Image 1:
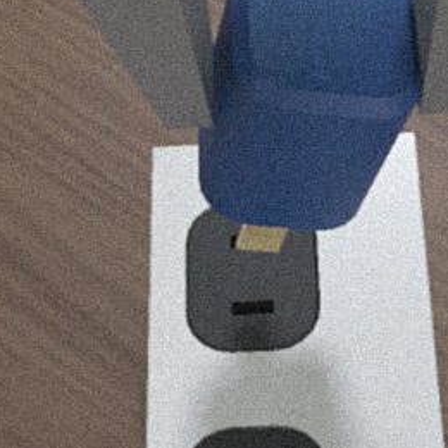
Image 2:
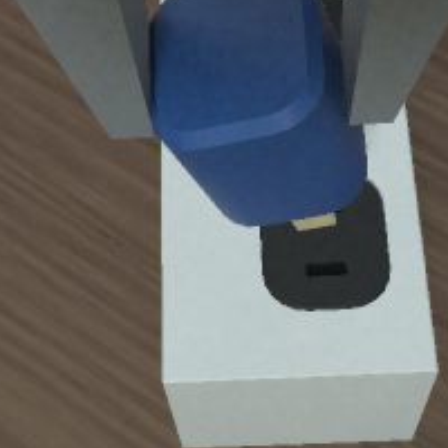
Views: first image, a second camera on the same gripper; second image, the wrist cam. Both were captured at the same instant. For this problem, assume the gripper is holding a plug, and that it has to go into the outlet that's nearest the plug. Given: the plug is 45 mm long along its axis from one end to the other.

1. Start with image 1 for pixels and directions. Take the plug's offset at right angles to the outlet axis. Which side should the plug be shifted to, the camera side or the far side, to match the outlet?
The camera side, 0.8 mm.

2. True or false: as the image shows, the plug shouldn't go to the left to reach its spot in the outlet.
False

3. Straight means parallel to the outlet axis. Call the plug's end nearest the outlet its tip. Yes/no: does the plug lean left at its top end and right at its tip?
no
